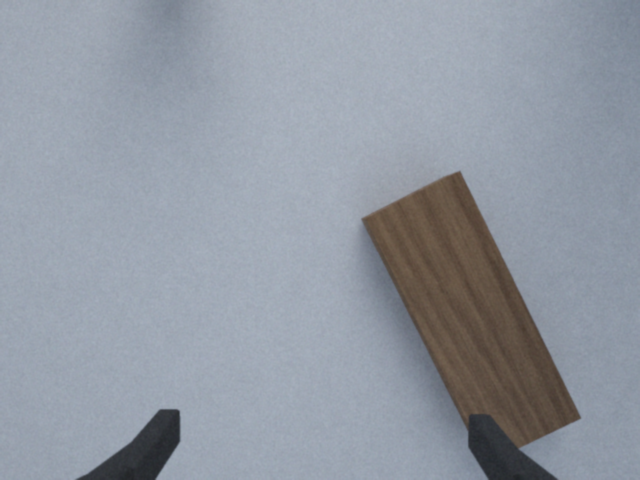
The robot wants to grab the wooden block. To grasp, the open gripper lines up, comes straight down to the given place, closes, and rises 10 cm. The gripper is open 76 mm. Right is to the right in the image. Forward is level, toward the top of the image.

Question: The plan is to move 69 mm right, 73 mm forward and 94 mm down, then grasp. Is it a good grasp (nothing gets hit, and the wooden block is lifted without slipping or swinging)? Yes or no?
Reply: No

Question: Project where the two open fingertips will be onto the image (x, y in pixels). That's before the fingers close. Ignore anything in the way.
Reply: [390, 180] and [549, 181]

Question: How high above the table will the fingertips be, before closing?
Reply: 5 mm

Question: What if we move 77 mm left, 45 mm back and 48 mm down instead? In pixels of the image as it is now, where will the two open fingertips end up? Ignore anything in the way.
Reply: [28, 475] and [223, 479]
